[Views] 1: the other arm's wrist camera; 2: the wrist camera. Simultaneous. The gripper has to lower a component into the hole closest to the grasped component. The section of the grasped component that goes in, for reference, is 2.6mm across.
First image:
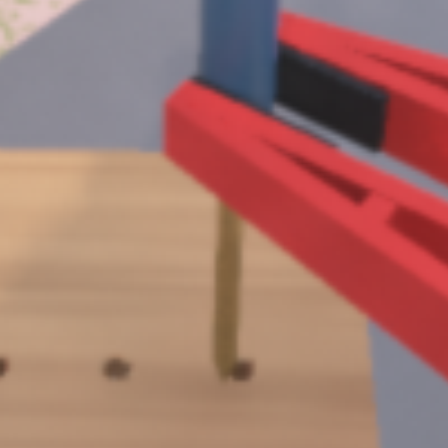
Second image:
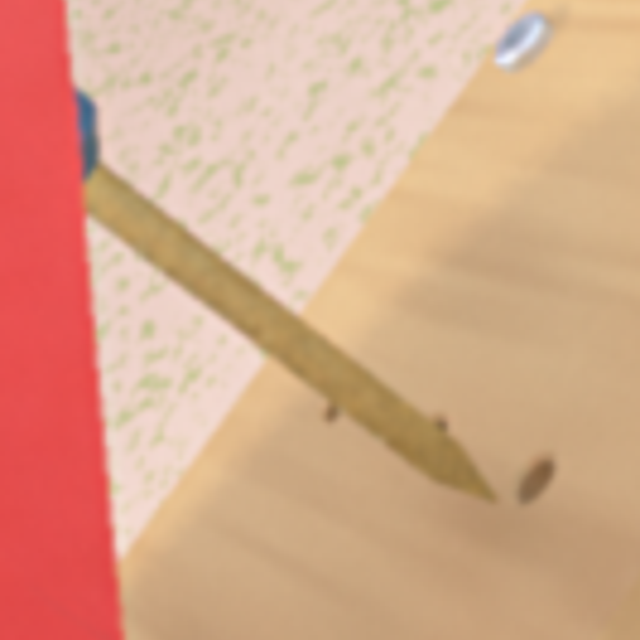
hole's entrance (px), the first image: (240, 368)
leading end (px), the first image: (223, 381)
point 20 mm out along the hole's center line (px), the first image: (249, 237)
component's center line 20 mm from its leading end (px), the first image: (229, 253)
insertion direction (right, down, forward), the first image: [-0.04, 0.71, 0.70]
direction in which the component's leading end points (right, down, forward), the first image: [-0.03, 0.69, 0.72]
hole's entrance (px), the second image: (532, 478)
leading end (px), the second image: (495, 500)
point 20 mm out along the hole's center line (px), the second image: (272, 260)
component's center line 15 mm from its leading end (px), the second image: (297, 346)
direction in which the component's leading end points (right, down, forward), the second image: [0.71, 0.59, 0.38]
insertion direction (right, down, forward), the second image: [0.69, 0.61, 0.39]
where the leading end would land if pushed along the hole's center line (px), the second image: (496, 501)
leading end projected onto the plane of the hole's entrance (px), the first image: (223, 382)
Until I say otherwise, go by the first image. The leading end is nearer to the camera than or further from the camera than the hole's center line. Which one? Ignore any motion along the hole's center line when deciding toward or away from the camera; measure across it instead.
nearer
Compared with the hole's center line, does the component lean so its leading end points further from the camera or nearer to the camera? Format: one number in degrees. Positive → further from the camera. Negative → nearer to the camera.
1
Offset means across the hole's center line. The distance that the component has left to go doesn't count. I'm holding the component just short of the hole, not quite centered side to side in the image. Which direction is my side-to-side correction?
Rightward.
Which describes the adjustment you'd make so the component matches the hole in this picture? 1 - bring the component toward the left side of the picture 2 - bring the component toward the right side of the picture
2
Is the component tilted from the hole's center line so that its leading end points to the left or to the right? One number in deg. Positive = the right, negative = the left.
1
